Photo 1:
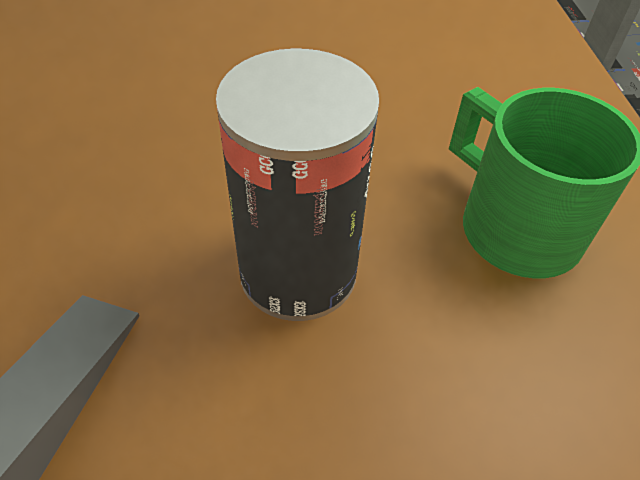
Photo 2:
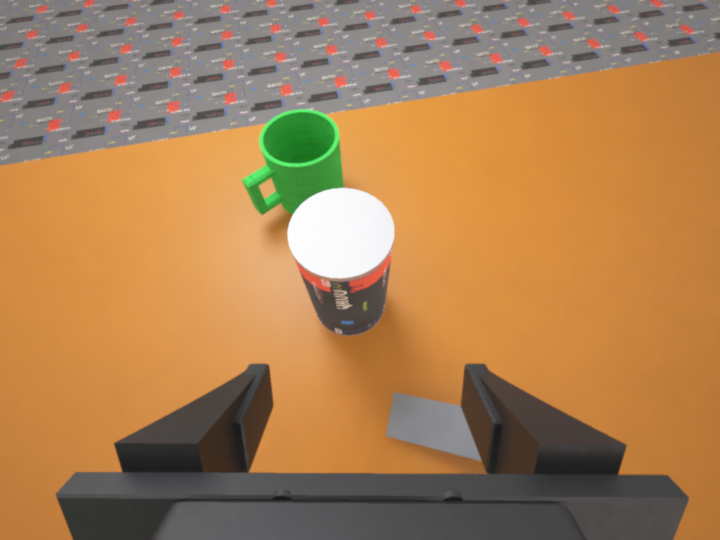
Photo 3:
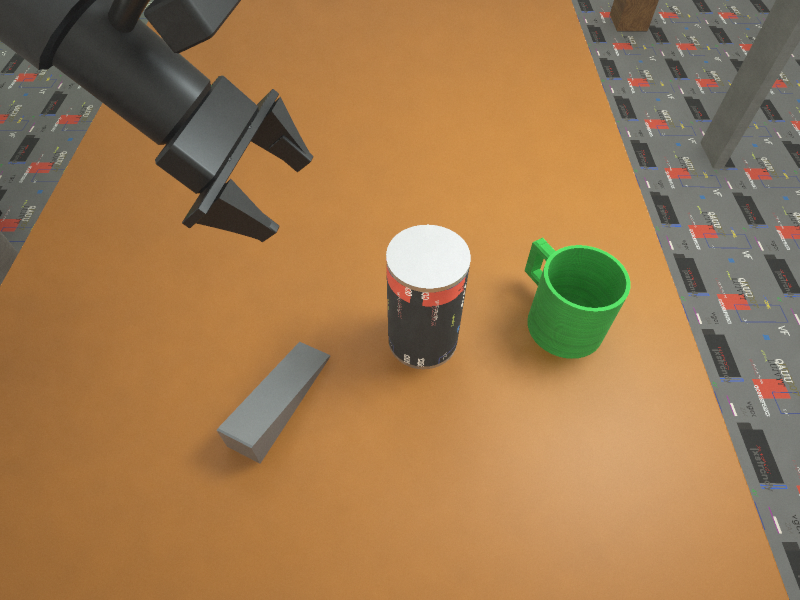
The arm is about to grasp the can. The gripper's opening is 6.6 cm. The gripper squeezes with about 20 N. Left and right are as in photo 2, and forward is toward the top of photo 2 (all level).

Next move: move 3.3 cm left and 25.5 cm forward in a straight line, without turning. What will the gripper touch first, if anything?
Nothing
